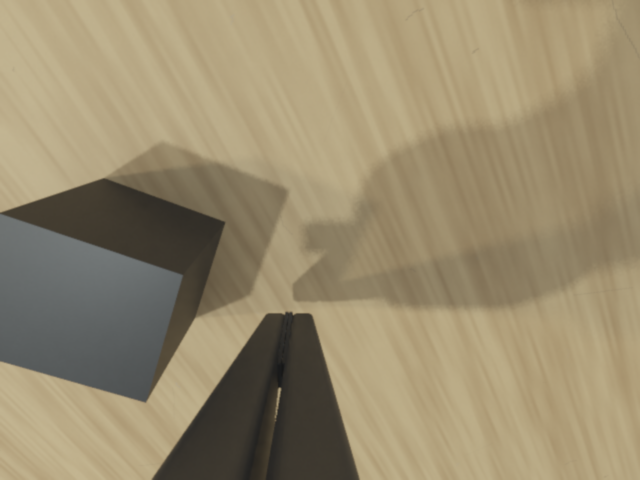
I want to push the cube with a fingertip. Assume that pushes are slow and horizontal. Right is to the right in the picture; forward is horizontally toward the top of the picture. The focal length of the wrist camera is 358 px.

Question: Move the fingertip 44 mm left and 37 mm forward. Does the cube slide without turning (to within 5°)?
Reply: No
